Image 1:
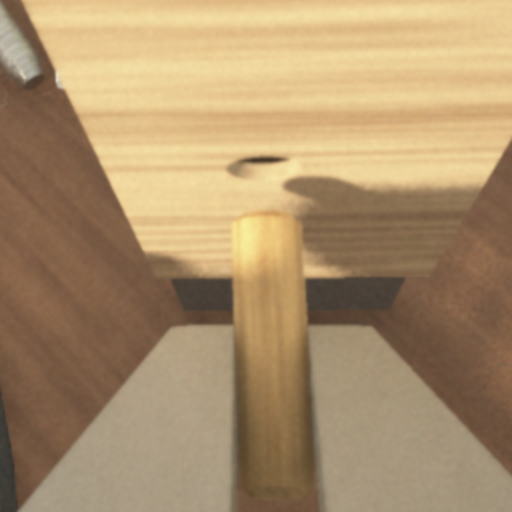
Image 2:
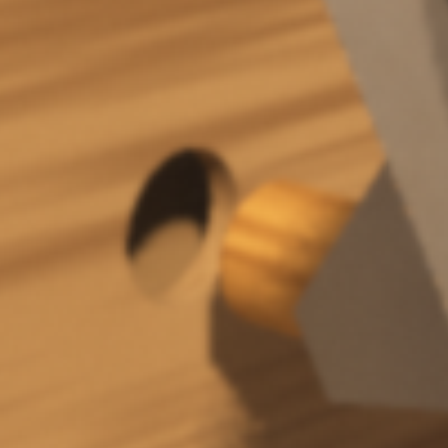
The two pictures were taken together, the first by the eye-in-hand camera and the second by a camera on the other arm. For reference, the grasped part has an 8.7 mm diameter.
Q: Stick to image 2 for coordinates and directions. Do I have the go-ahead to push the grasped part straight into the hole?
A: Yes. It's lined up and straight, so push it straight in.
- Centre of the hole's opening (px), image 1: (264, 168)
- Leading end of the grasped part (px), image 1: (265, 217)
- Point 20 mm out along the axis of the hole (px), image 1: (271, 332)
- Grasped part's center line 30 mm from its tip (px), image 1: (277, 490)
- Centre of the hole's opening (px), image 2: (183, 227)
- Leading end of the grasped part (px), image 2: (257, 247)
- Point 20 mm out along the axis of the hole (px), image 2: (432, 303)
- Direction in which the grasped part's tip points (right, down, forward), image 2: [-0.68, -0.33, 0.66]
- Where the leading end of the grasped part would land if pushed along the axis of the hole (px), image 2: (182, 224)
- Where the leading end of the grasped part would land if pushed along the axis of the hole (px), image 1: (263, 168)
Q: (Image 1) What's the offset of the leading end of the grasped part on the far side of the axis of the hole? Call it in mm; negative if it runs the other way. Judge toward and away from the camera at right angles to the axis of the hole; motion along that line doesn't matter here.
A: -0.2
